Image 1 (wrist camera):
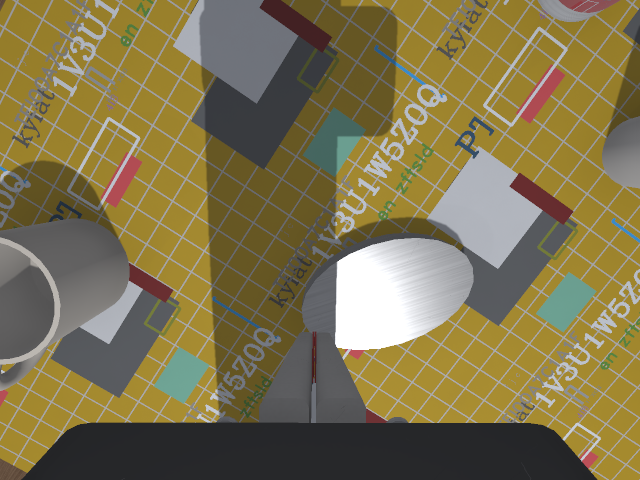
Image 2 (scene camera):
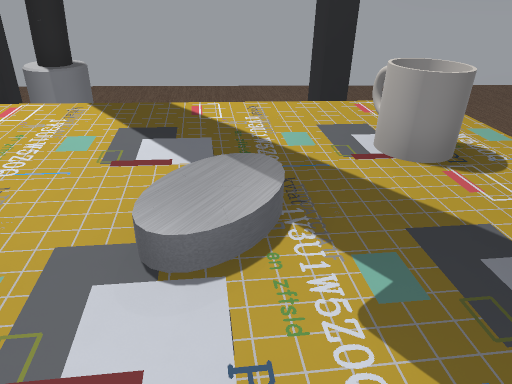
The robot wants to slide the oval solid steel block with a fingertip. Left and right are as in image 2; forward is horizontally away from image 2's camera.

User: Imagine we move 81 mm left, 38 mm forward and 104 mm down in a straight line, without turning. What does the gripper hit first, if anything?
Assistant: Nothing
